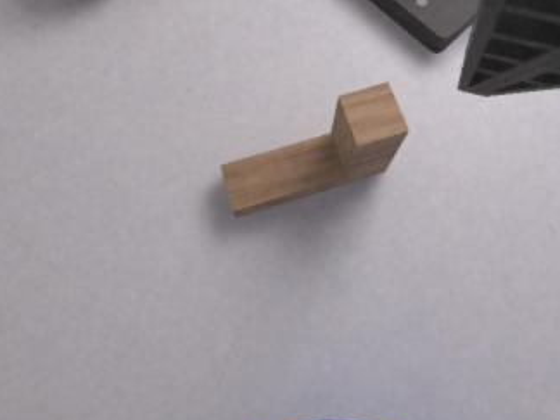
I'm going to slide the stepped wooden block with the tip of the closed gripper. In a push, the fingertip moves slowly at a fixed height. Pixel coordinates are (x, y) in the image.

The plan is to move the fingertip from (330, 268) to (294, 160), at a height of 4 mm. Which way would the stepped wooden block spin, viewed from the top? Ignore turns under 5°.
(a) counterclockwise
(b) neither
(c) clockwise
c

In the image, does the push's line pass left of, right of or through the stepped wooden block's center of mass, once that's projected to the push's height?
Left of it

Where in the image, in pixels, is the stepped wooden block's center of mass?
(331, 152)
